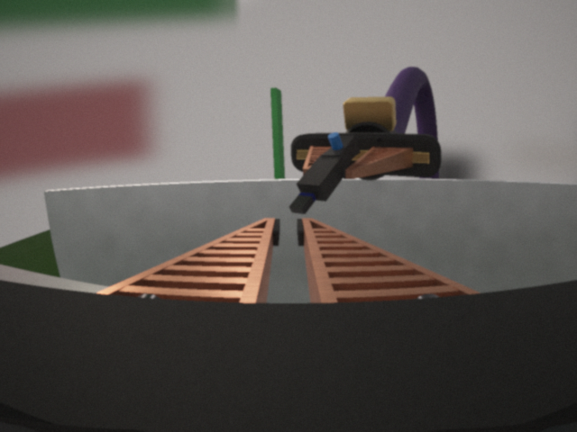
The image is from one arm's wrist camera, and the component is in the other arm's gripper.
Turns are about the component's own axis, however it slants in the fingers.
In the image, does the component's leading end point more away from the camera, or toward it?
toward
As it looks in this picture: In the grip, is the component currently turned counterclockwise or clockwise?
counterclockwise
